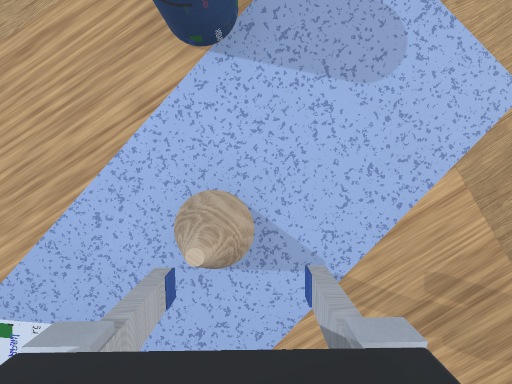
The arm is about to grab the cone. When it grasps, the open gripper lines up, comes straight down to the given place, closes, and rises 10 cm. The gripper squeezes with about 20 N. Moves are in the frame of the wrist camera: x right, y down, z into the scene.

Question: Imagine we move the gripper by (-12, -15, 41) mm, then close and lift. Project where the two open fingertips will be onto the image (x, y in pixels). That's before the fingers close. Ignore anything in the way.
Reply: (175, 243) and (277, 242)

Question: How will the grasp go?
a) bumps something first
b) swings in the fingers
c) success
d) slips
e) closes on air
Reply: c

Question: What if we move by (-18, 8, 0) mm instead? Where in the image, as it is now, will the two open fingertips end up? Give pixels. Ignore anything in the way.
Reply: (144, 297) and (273, 295)

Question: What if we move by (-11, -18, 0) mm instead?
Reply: (157, 251) and (286, 249)
